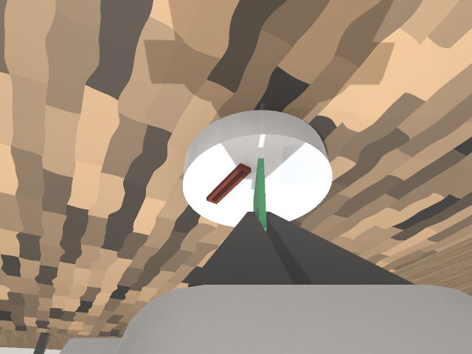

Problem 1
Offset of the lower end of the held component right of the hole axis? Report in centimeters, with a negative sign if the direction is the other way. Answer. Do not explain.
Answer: 2.01

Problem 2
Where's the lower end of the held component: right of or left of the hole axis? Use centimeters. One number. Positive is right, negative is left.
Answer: 2.01

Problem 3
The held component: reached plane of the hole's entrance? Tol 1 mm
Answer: No
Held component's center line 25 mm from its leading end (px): (258, 212)
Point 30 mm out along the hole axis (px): (228, 225)
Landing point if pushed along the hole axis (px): (257, 171)

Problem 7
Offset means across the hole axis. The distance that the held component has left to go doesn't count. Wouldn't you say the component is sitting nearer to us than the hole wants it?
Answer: Yes

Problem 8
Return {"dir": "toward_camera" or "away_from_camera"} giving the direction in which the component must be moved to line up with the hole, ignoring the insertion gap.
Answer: {"dir": "away_from_camera"}

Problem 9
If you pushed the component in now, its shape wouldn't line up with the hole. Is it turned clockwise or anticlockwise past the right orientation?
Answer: It's turned anticlockwise past it.
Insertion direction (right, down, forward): [-0.04, -0.76, 0.65]
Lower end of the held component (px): (258, 180)
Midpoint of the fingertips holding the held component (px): (258, 225)
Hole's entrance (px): (227, 186)

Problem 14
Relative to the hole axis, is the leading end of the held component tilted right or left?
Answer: Right
